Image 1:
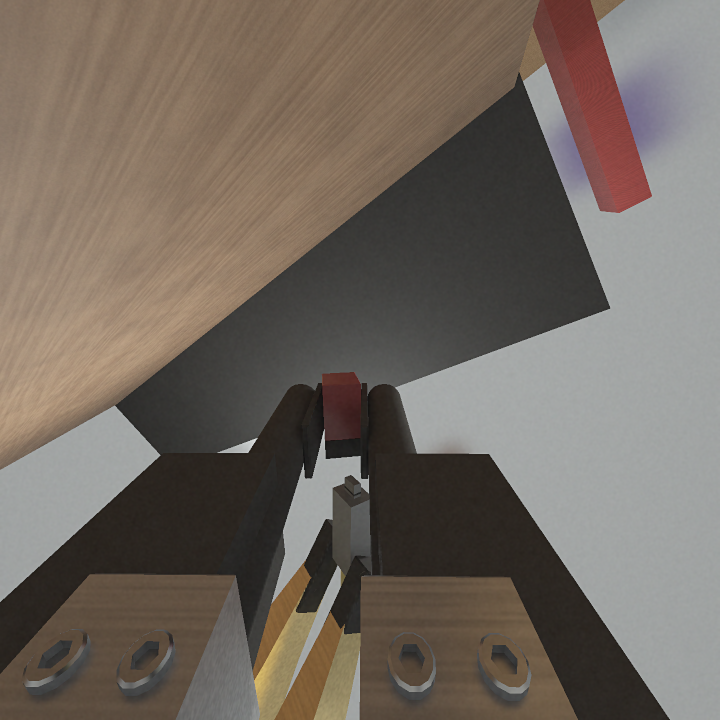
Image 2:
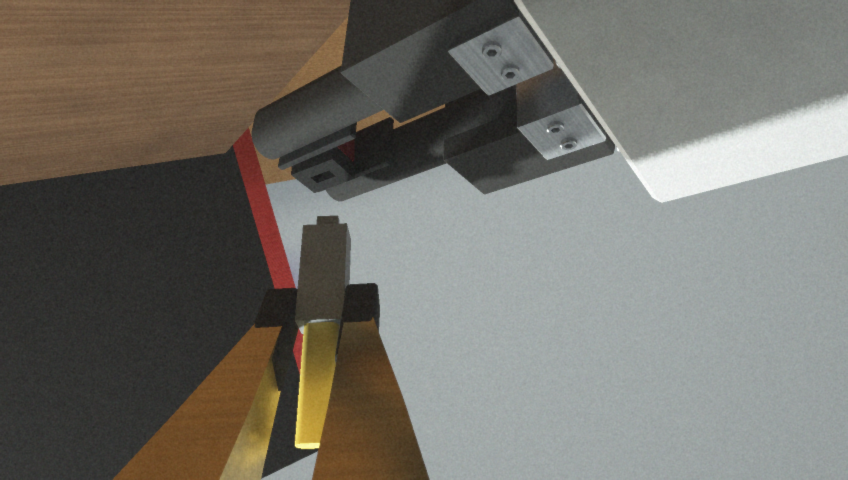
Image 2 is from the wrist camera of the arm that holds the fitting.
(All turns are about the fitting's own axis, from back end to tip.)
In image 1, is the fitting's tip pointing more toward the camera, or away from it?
Toward
